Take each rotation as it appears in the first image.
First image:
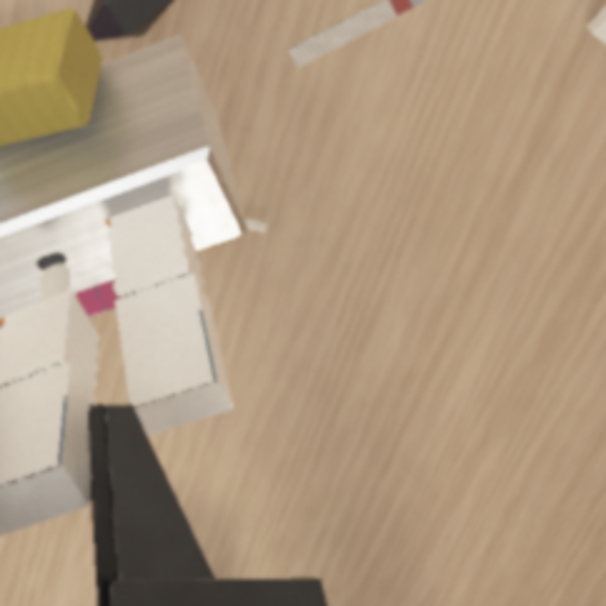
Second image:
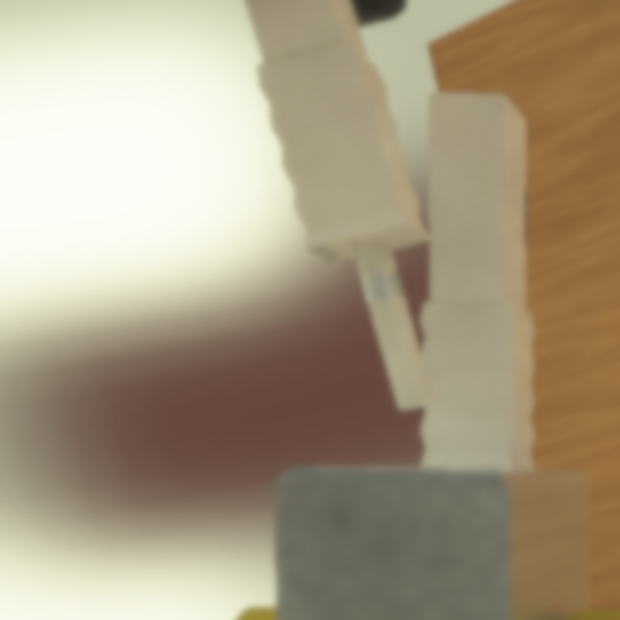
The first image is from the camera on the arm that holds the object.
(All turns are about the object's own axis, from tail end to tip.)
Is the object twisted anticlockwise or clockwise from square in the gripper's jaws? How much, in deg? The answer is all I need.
Anticlockwise, 28 degrees

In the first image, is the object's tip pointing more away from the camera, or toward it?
Away
